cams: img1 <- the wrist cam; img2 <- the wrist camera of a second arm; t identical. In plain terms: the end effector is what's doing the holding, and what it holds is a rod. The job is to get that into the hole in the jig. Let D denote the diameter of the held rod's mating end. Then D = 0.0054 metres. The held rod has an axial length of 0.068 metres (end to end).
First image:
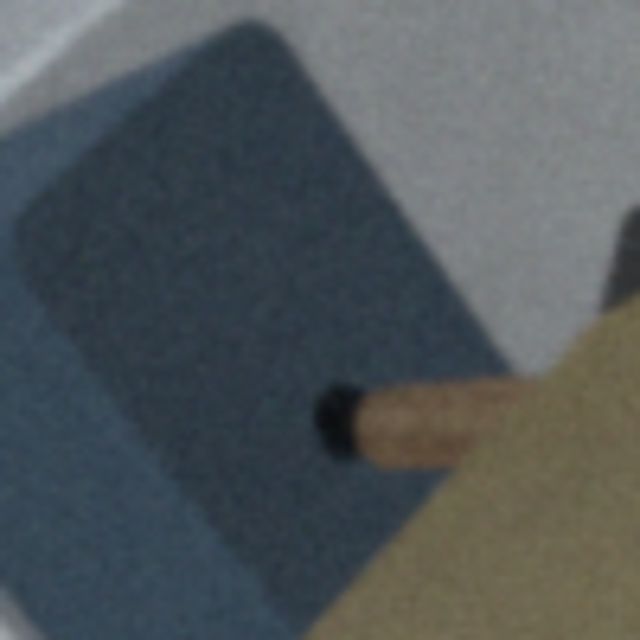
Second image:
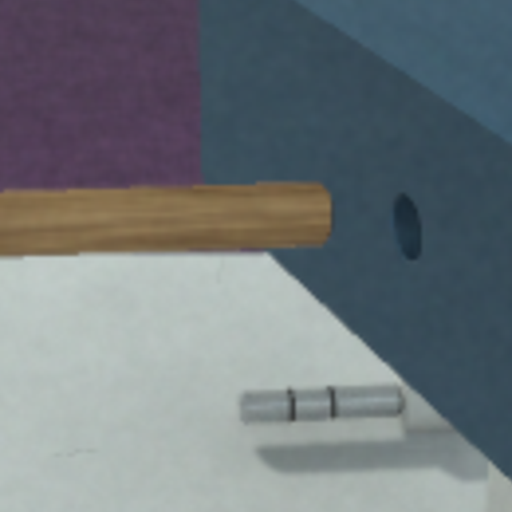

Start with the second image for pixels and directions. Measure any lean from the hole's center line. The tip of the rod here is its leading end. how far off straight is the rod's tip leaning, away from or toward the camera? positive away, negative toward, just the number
+3°
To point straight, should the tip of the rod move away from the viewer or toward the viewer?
toward
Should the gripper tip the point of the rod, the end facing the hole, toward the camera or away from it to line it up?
Toward the camera
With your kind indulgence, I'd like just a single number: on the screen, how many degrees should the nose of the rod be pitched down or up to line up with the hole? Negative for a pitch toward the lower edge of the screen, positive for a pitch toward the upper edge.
+6°
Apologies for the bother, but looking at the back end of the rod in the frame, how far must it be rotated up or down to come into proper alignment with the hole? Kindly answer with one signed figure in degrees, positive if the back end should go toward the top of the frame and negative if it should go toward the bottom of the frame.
-6°
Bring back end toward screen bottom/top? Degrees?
Toward screen bottom, 6°
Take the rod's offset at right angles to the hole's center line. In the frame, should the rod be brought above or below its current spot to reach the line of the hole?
Below
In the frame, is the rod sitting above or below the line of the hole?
Above
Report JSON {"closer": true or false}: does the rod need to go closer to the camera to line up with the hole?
{"closer": false}
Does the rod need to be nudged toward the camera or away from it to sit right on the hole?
Away from it
